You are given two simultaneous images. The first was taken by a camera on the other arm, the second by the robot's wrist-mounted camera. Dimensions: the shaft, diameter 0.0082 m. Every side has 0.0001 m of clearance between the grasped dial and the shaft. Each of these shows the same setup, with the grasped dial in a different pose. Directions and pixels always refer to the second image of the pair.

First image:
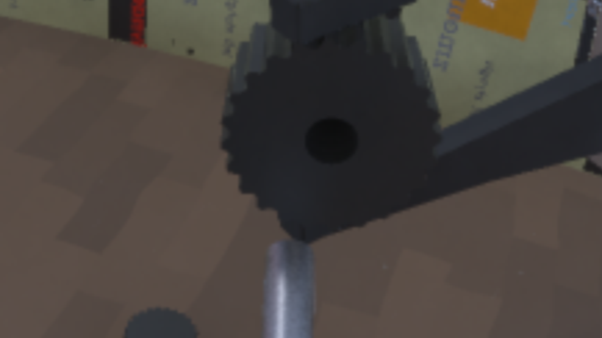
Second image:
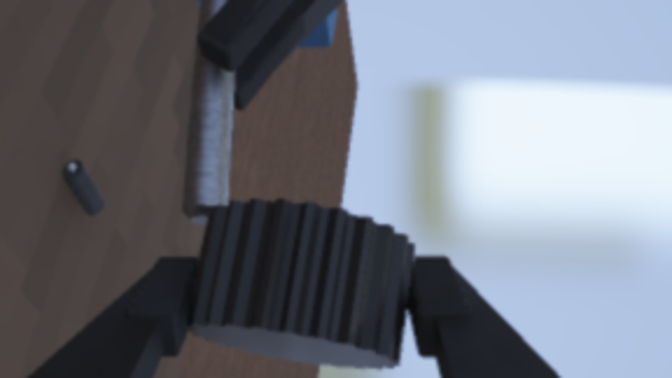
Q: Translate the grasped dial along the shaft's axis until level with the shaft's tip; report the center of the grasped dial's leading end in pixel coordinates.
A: [311, 207]
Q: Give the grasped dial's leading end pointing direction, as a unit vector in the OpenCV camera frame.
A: [0.15, -0.94, 0.30]

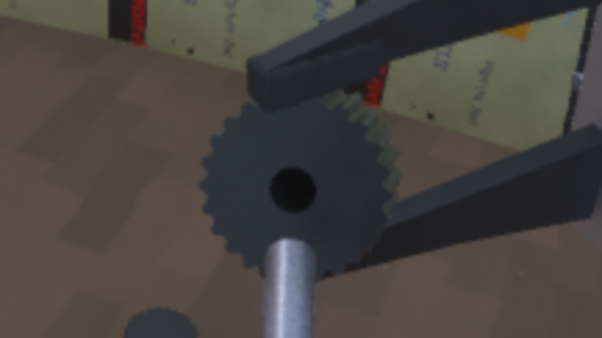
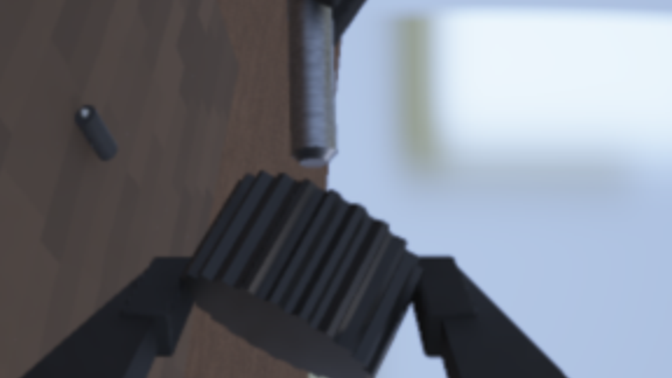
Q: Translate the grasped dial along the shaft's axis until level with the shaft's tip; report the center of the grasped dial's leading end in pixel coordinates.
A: [324, 162]
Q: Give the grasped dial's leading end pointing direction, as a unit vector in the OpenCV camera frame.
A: [0.44, -0.81, 0.38]

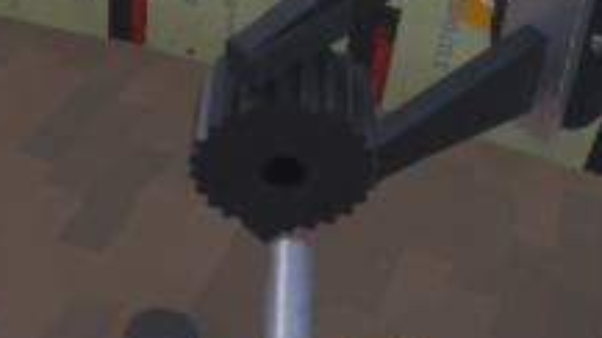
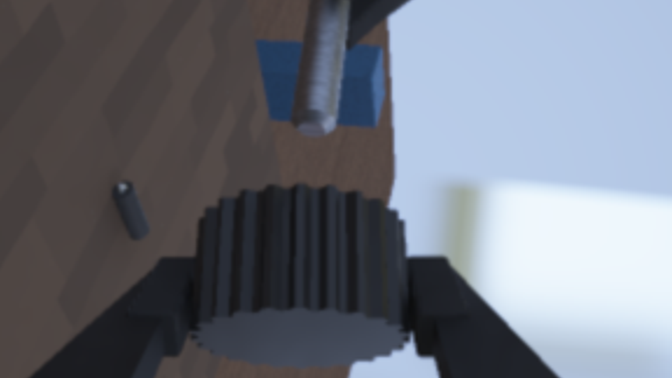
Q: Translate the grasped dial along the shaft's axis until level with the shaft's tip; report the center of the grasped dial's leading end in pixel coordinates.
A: [314, 134]
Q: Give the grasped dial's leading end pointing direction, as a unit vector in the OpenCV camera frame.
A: [-0.01, -0.91, 0.42]
